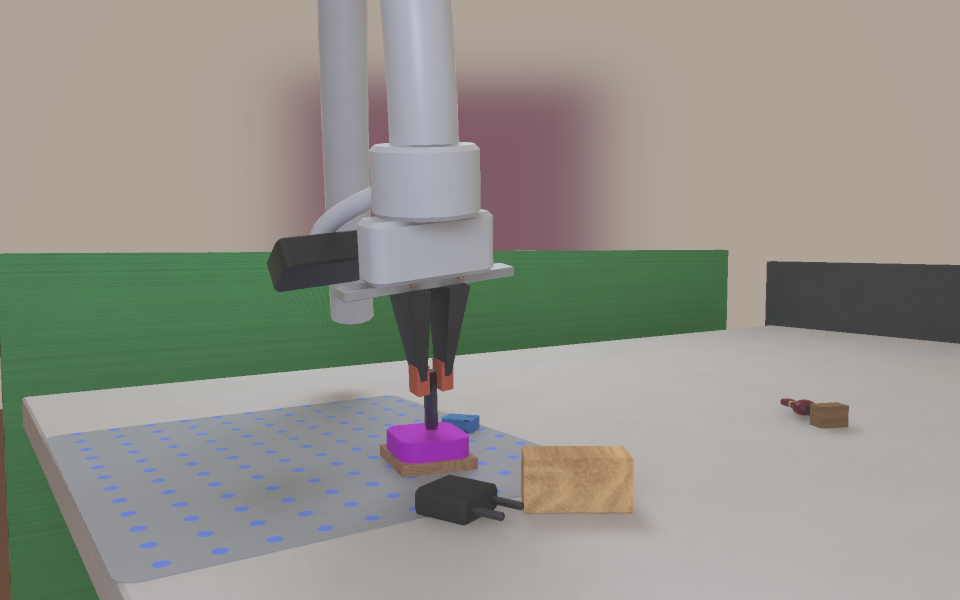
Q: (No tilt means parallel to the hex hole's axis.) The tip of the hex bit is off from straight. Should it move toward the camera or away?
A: toward
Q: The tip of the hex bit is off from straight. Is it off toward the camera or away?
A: away
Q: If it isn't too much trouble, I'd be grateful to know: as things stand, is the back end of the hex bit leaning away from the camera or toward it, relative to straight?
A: Toward
